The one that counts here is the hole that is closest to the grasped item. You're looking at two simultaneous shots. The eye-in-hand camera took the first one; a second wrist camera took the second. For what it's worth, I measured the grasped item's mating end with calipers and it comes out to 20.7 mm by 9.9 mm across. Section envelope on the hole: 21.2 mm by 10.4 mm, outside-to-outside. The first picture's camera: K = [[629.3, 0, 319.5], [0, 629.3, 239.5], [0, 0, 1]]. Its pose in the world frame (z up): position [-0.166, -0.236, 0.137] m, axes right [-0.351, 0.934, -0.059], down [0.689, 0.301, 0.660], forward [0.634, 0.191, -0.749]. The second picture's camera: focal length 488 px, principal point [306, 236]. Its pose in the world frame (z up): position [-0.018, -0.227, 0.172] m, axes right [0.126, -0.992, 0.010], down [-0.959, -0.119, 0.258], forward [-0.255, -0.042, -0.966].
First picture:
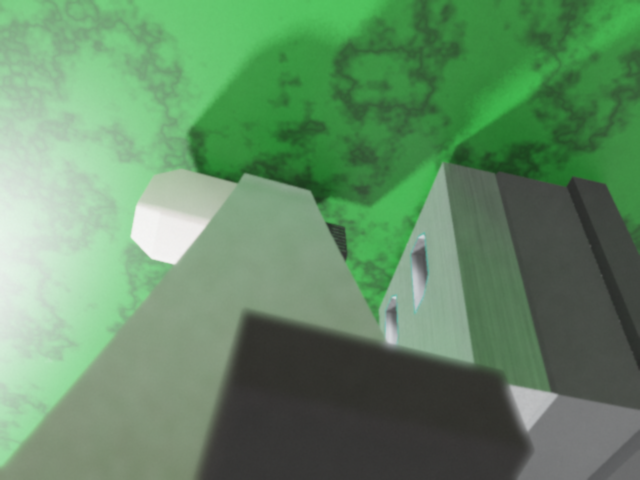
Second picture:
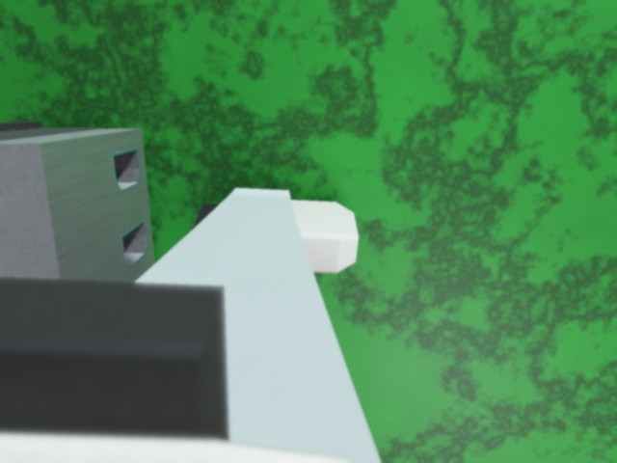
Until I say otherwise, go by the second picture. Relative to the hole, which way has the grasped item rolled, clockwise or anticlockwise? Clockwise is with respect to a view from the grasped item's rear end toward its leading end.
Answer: anticlockwise
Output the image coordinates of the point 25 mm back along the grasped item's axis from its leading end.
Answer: [274, 233]
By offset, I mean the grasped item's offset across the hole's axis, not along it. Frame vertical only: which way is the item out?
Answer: Toward the top
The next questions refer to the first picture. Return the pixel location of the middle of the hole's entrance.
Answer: [419, 267]
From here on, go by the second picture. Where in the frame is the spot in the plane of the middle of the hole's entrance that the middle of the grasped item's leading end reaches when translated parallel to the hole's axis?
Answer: [137, 230]
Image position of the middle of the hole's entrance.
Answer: [135, 244]
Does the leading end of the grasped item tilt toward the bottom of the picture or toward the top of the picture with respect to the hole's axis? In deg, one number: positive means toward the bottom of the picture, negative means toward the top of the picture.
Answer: -3
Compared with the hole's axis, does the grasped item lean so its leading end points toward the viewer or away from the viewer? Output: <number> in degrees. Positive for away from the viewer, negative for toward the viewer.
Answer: -1
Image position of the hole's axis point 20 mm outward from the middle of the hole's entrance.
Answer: [197, 243]
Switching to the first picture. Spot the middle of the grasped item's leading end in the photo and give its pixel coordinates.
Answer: [340, 256]
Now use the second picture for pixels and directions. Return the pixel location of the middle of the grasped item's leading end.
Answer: [197, 230]
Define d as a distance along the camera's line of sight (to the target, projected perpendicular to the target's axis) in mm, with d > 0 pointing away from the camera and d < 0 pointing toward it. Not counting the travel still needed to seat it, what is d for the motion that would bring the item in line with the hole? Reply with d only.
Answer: -1.5
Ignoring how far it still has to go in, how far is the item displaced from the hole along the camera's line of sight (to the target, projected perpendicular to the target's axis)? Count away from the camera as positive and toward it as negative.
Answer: +1.5 mm
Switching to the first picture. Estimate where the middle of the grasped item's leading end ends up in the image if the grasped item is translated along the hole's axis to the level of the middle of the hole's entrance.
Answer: [414, 271]
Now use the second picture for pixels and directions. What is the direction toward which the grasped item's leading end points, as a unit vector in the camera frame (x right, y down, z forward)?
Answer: [-1.00, -0.04, -0.03]
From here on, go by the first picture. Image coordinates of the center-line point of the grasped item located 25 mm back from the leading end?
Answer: [246, 231]
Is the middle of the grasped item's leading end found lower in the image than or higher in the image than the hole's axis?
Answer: lower
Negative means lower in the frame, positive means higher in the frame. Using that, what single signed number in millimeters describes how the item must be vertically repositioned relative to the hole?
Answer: +1.1 mm
